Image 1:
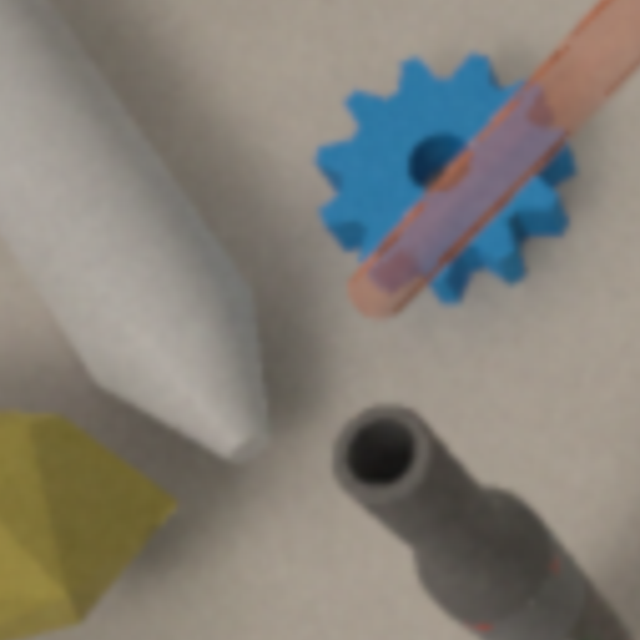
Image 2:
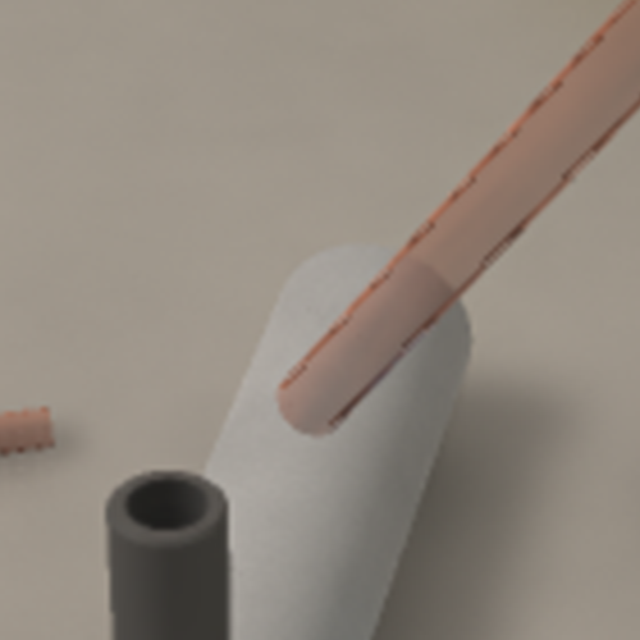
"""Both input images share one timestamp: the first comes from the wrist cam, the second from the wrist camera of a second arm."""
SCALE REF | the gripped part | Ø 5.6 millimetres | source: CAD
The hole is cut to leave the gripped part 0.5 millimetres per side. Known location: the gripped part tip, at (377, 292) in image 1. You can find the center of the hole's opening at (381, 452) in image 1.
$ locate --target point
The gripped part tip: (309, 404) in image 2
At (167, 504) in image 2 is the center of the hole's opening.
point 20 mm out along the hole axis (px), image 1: (315, 387)
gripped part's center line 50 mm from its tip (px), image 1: (610, 44)
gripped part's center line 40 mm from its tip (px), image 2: (541, 153)
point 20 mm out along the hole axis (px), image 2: (158, 286)
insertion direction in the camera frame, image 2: [-0.03, 0.75, 0.67]
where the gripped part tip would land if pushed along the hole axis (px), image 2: (309, 421)
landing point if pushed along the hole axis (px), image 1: (382, 298)
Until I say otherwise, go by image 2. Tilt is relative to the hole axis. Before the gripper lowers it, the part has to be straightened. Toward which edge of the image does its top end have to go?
Left
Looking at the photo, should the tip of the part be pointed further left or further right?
It should be pointed further right.
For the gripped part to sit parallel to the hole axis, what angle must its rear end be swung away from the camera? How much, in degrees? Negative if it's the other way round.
26
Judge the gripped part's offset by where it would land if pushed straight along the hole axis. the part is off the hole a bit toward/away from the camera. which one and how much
away, 10.3 mm
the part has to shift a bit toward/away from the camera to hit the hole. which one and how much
toward, 10.3 mm
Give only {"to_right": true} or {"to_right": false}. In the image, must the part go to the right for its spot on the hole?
{"to_right": false}
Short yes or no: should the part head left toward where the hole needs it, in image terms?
Yes
